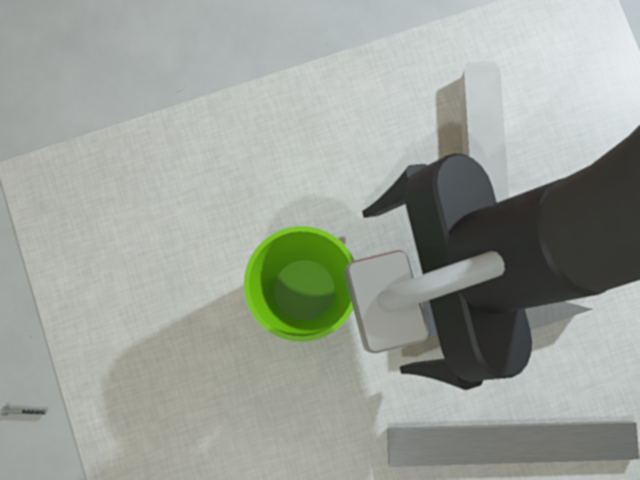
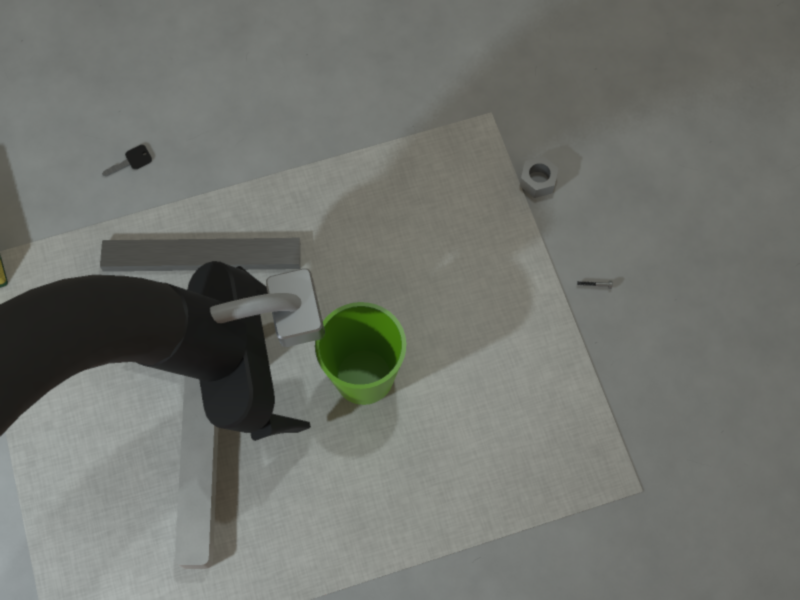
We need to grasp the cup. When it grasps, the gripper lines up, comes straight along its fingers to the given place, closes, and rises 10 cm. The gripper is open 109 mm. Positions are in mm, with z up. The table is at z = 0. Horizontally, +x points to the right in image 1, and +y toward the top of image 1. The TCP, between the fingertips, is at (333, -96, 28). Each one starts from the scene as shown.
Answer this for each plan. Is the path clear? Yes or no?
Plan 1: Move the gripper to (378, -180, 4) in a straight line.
No
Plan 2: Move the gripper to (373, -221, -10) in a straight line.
No
